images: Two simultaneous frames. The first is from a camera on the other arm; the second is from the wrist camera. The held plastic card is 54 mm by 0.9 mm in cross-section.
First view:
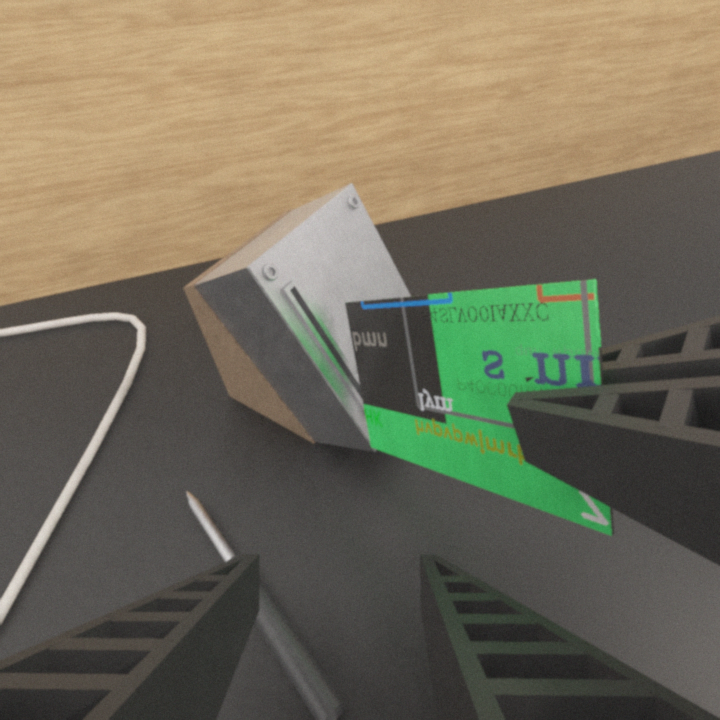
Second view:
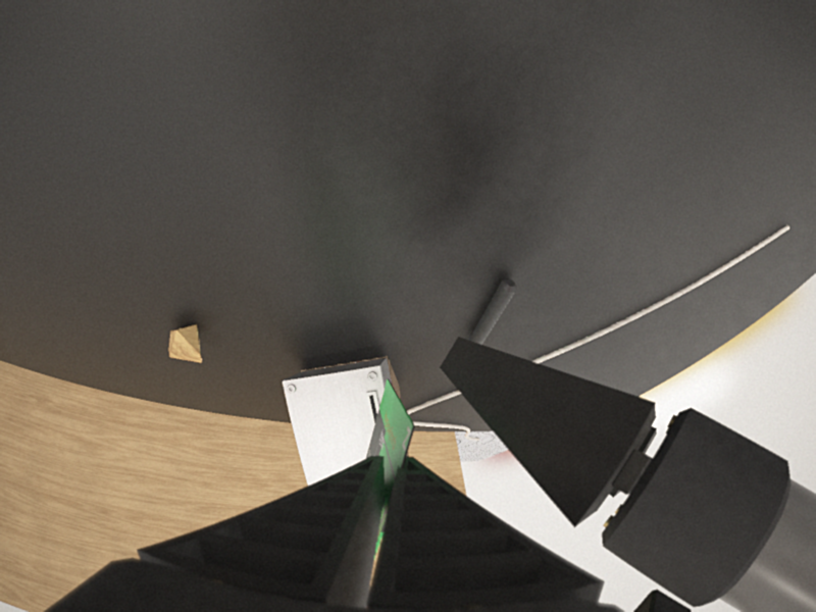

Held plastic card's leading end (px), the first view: [359, 376]
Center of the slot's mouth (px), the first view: [335, 353]
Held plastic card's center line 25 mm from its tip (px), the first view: [404, 383]
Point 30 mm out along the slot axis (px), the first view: [400, 349]
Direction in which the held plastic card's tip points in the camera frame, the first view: [-0.57, -0.06, 0.82]
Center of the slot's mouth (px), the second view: [380, 441]
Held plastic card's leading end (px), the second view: [375, 424]
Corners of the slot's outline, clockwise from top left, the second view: [368, 395], [373, 394], [392, 483], [388, 484]
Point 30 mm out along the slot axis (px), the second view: [374, 461]
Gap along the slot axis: 4 mm
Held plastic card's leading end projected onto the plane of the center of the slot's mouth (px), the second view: [376, 422]
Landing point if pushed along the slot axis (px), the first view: [351, 376]
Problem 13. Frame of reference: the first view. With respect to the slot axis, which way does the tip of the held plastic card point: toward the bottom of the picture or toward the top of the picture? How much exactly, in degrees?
Up, 4.7 degrees
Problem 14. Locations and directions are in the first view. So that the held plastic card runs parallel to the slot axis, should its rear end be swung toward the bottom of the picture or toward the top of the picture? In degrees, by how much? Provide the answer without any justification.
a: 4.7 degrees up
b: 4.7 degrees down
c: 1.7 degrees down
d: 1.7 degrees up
a
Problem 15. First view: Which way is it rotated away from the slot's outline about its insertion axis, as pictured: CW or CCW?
CW
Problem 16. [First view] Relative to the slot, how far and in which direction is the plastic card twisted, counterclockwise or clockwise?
It's twisted 25.9° clockwise.
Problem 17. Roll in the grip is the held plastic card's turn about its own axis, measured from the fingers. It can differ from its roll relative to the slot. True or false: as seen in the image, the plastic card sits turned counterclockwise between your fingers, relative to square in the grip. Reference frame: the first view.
False
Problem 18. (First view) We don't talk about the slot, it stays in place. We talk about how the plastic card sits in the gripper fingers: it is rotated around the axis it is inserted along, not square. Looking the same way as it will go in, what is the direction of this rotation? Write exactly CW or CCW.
CW
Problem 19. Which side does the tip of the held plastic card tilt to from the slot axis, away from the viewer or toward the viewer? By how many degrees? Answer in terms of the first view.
Away, 9.3 degrees
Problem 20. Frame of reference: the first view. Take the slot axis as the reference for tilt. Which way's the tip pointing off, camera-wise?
Away from the camera.
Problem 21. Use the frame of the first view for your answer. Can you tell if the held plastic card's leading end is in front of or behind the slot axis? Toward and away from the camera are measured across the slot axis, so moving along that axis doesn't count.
Behind
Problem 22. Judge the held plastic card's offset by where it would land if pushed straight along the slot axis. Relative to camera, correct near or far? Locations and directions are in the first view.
Near
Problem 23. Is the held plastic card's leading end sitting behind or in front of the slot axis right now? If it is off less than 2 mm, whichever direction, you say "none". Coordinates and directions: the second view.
In front
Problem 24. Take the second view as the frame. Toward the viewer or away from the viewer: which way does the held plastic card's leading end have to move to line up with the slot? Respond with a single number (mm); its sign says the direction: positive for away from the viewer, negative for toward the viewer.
10
